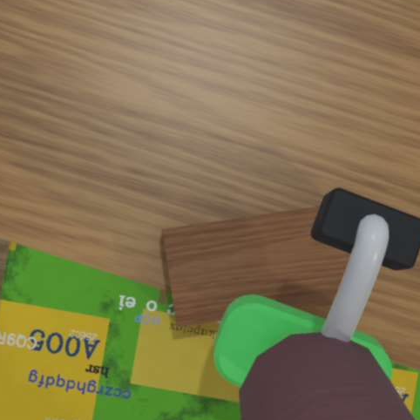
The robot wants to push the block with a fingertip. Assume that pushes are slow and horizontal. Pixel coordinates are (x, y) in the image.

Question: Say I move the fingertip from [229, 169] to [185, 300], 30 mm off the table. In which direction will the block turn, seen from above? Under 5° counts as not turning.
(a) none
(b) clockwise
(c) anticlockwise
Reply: c
